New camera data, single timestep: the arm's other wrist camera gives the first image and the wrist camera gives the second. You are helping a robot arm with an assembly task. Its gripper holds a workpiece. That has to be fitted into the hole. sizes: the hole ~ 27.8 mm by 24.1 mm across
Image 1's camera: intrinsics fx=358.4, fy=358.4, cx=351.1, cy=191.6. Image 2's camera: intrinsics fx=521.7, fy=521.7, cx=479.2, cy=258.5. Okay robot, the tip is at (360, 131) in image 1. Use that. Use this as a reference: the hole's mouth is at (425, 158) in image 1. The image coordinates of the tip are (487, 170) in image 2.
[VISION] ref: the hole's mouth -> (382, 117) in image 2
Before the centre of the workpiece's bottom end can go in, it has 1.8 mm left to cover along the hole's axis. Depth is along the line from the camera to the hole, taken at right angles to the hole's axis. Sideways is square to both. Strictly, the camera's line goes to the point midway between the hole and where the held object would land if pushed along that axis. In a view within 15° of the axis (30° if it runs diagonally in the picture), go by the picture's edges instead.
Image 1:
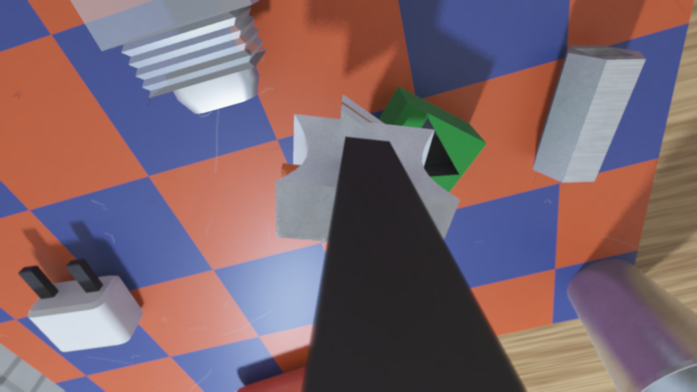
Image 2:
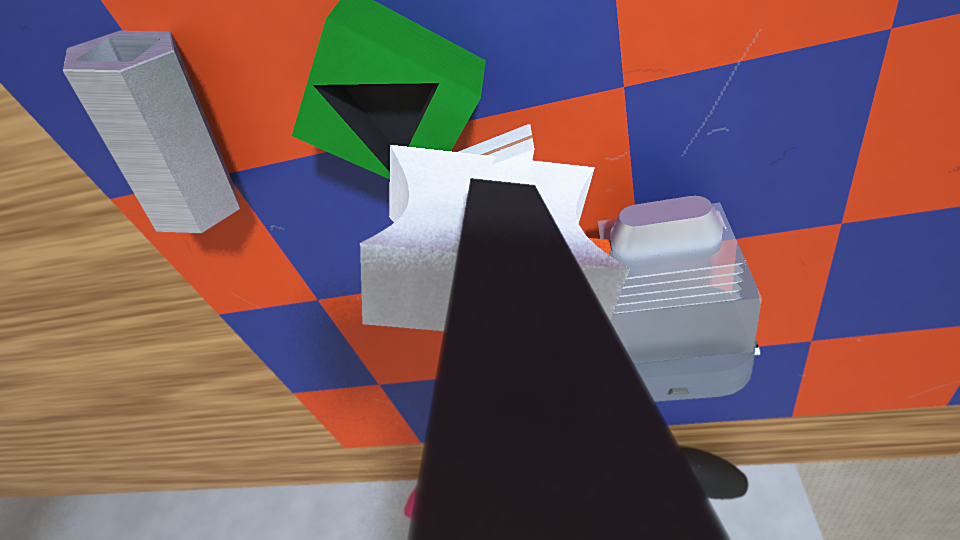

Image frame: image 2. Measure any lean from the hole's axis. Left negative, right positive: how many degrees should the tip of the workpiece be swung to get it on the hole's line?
2°
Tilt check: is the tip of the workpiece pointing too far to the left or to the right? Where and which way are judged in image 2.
left
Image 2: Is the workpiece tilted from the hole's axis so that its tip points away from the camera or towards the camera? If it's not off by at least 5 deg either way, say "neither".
Away
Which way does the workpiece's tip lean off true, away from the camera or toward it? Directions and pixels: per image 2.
Away
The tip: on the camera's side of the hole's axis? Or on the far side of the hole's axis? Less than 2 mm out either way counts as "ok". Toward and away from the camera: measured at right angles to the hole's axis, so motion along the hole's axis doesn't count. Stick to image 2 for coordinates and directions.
Far side
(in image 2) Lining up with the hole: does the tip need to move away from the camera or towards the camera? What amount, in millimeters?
Towards, 5.6 mm
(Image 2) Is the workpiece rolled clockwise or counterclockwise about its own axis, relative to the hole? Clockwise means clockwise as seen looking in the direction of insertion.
Counterclockwise
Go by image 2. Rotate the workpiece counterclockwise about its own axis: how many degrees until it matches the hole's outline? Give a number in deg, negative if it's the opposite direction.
-21
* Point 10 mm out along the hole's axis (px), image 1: (431, 171)
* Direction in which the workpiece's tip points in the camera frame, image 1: [0.00, -0.62, 0.78]
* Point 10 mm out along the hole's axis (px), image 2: (372, 141)
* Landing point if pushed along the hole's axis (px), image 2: (488, 166)
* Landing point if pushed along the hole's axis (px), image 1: (360, 129)
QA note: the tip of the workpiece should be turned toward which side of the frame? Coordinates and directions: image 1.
Left
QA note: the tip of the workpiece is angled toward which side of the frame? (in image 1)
Right
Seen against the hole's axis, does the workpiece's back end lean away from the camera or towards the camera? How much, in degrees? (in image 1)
Away, 4 deg
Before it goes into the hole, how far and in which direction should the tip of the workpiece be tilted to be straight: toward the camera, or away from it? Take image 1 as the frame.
4° away from the camera
